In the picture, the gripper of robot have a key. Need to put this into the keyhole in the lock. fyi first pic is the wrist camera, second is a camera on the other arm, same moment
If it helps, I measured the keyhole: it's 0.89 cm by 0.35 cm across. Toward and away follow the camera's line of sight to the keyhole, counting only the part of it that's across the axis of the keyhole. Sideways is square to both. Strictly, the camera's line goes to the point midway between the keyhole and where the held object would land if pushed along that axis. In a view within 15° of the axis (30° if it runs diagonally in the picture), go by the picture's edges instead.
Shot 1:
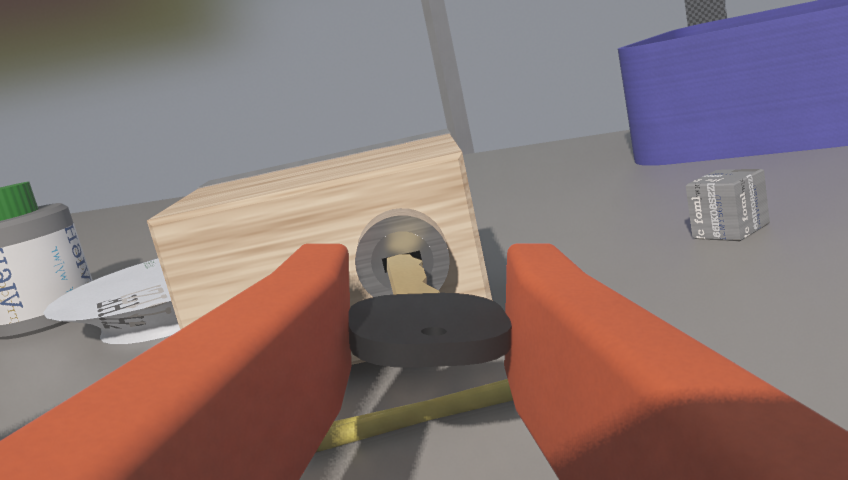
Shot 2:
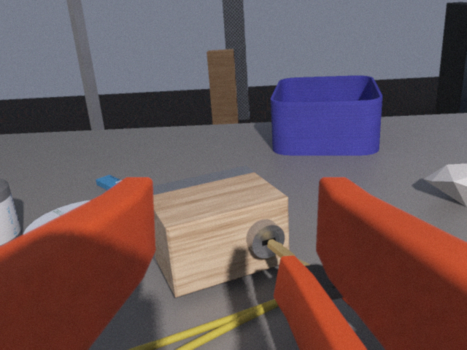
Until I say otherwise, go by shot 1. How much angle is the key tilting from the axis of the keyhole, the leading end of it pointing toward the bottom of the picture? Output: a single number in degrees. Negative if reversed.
1
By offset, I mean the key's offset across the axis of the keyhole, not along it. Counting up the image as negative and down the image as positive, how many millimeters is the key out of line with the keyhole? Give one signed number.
-0.7 mm
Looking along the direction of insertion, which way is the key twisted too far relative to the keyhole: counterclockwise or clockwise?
clockwise
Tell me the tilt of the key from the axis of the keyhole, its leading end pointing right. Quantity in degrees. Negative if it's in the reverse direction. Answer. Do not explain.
-5
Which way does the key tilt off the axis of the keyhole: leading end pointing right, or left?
left
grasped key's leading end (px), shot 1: (404, 260)
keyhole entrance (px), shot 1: (402, 261)
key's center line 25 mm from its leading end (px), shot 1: (415, 291)
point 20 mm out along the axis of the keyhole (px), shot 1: (402, 287)
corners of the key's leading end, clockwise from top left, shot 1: (398, 254), (409, 254), (409, 266), (398, 266)
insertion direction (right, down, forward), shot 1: [-0.03, -0.23, 0.97]
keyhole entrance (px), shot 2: (268, 241)
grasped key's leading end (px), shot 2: (270, 241)
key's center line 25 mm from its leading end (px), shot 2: (295, 262)
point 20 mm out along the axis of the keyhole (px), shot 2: (285, 258)
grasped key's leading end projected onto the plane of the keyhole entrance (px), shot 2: (269, 240)
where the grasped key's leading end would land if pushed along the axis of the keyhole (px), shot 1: (404, 258)
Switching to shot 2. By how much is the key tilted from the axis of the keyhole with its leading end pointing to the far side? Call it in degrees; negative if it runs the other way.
-3
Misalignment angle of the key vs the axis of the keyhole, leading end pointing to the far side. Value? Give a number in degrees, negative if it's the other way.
-3
